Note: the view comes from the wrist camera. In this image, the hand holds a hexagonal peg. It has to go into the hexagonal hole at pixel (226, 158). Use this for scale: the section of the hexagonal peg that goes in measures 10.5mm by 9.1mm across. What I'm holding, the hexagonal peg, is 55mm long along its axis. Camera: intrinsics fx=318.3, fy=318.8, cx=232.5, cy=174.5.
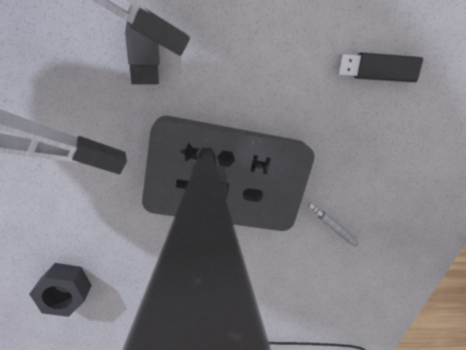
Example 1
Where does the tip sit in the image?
[206, 155]
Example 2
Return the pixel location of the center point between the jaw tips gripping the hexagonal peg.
[204, 182]
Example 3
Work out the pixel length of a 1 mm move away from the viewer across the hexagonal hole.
1.5
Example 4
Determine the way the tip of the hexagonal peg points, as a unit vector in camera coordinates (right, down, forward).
[-0.09, -0.36, 0.93]
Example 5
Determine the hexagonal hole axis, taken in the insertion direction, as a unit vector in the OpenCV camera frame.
[-0.09, -0.36, 0.93]
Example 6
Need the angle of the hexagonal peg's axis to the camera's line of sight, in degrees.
18
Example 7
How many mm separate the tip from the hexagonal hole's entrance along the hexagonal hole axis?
11.4 mm
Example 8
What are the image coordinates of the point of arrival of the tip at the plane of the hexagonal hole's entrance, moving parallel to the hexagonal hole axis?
[206, 149]
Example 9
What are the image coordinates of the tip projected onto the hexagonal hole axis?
[227, 164]
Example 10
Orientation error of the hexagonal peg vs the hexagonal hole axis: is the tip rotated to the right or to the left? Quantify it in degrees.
Can't tell exactly from this view: somewhere between 27 deg left and 6 deg right. I'd look again from closer, or from another side.
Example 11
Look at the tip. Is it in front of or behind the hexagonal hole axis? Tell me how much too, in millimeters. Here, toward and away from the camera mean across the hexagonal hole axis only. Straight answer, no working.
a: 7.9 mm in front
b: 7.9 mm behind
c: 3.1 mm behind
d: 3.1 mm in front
a
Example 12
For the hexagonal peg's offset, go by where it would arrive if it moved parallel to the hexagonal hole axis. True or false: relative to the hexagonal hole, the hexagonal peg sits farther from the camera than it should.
False
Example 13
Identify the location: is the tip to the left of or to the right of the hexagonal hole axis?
left
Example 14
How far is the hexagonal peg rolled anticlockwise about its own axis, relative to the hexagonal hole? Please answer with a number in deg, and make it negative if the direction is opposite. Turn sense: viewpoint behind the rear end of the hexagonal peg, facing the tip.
7
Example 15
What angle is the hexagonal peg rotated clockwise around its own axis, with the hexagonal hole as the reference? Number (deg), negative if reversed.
-7
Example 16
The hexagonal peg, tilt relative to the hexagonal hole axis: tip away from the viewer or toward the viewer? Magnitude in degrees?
Can't tell exactly from this view: somewhere between 15 deg toward and 19 deg away. I'd look again from closer, or from another side.
